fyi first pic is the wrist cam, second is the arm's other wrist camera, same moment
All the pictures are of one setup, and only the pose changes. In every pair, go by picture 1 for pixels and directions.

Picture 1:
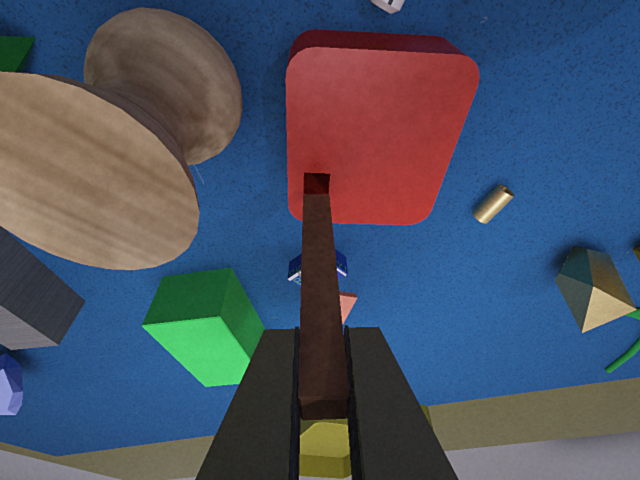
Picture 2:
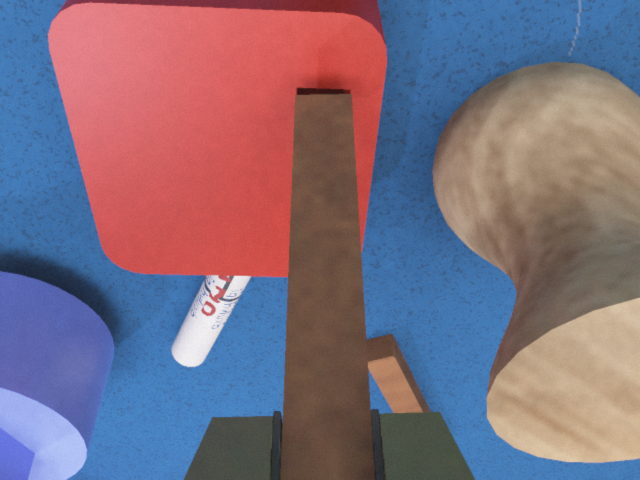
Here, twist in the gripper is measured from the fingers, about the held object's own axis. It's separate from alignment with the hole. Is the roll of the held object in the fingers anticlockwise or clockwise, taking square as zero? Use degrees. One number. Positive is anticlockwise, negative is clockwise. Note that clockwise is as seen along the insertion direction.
0.0
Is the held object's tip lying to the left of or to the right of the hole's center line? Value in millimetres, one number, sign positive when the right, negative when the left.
-0.1
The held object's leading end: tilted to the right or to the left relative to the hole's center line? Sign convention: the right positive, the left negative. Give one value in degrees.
-0.7
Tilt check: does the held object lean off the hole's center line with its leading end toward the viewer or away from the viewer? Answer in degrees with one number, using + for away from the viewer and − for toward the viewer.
5.0
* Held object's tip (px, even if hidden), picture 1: (316, 204)

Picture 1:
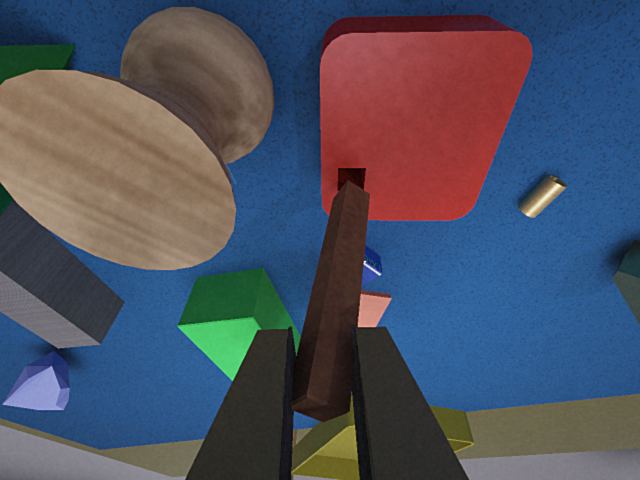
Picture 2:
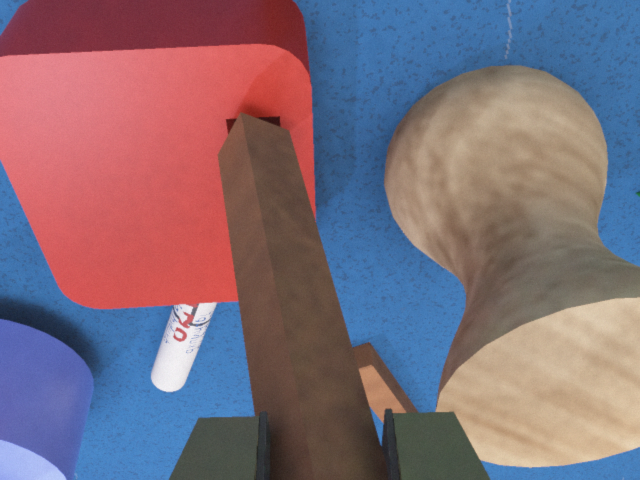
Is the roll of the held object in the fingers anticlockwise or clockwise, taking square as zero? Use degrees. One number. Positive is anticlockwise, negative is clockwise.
-31.5
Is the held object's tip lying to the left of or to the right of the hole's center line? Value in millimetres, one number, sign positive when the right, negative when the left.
-0.3
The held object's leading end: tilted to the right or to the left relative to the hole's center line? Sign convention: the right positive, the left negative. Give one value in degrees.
7.7
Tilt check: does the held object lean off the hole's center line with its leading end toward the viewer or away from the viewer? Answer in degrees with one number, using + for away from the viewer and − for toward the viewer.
1.3
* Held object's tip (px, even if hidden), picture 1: (351, 195)

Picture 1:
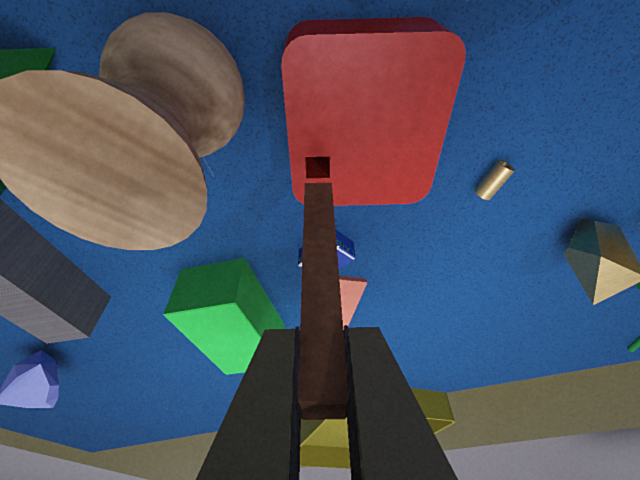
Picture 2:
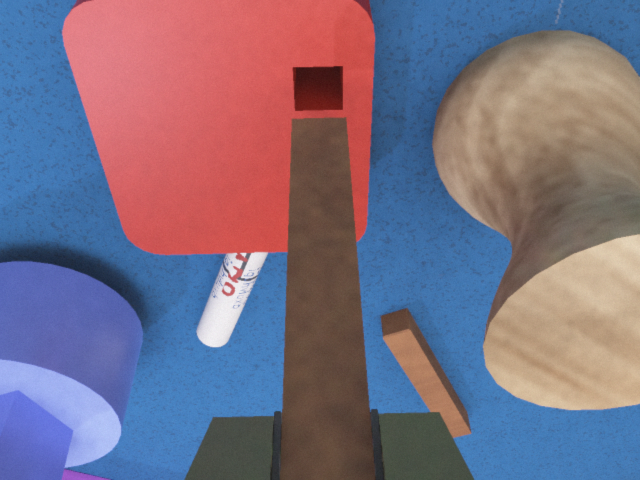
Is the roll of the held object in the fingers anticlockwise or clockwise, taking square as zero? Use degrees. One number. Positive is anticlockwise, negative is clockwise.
0.0
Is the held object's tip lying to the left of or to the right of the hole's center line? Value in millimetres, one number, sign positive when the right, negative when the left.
0.0
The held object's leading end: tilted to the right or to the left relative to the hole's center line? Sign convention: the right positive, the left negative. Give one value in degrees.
0.0
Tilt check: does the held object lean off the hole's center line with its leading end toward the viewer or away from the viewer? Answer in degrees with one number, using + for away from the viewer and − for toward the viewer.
0.0
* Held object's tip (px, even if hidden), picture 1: (318, 193)
